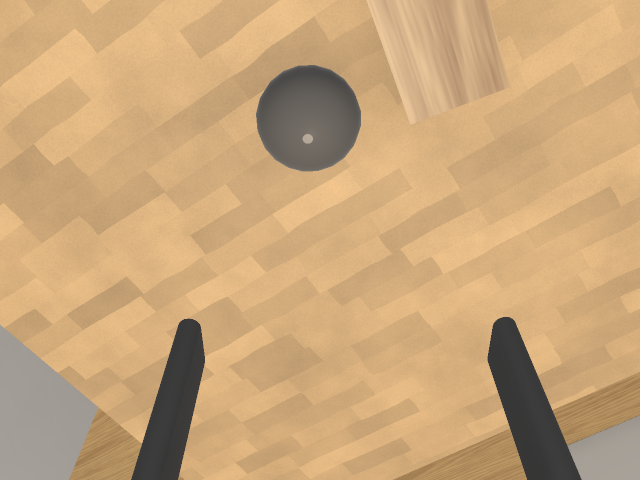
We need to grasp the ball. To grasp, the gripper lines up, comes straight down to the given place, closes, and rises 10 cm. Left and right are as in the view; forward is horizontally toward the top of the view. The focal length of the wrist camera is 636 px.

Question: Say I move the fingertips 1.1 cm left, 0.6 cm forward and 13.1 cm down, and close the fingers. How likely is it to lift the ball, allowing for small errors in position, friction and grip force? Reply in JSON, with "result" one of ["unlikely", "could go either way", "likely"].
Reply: {"result": "likely"}
